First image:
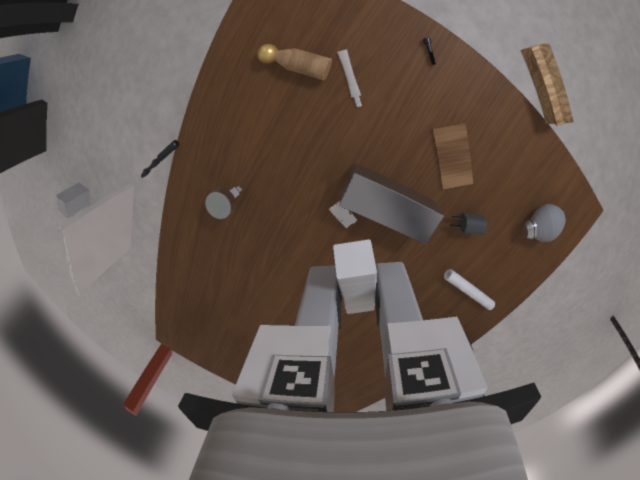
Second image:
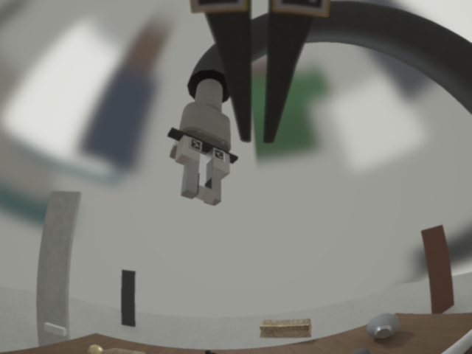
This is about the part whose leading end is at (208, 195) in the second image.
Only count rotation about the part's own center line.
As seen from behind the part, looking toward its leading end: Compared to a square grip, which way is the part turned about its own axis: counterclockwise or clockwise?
counterclockwise
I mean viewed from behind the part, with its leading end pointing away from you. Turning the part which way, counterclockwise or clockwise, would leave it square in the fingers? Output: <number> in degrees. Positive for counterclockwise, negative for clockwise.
-5
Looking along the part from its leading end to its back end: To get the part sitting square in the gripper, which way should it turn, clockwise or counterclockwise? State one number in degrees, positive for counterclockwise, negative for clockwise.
5
